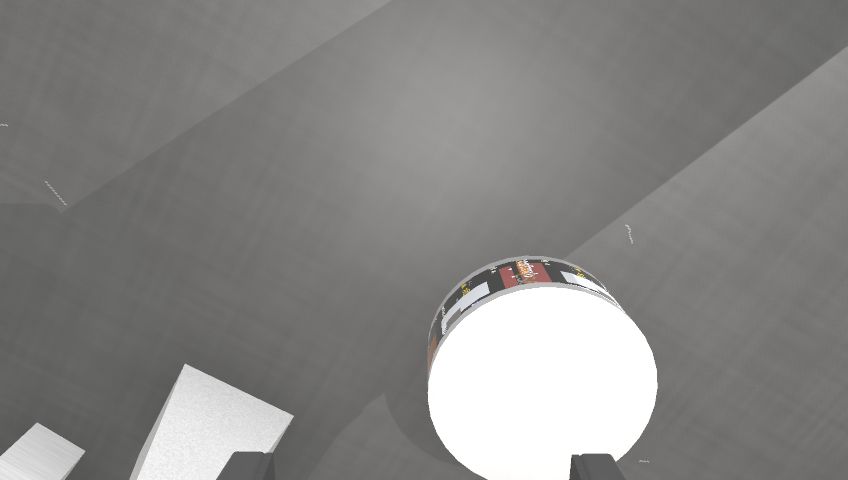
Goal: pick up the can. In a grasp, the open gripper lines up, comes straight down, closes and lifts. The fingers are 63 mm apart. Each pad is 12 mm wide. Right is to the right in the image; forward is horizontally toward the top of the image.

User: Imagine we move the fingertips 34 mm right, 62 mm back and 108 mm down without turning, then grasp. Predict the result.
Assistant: A finger hits the can on the way in.
